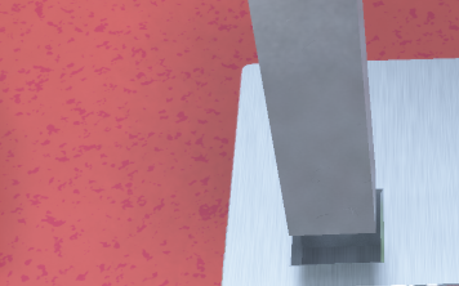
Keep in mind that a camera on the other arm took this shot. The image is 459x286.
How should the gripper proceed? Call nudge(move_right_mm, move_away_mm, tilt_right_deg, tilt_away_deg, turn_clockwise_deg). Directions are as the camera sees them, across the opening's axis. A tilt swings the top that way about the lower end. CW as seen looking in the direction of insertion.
nudge(0.0, -0.3, 0, 0, 0)
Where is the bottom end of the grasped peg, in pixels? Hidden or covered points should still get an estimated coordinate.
[333, 203]
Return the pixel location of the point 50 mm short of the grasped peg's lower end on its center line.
[315, 56]
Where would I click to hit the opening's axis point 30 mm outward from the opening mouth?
[326, 147]
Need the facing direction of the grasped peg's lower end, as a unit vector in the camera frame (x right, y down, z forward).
[-0.01, 0.63, 0.78]
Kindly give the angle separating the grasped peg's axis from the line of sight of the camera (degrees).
40.3°
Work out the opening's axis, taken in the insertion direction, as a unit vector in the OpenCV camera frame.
[-0.01, 0.63, 0.78]
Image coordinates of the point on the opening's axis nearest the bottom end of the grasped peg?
[333, 204]
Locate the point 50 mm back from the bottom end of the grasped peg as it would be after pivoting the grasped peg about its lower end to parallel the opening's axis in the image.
[315, 57]
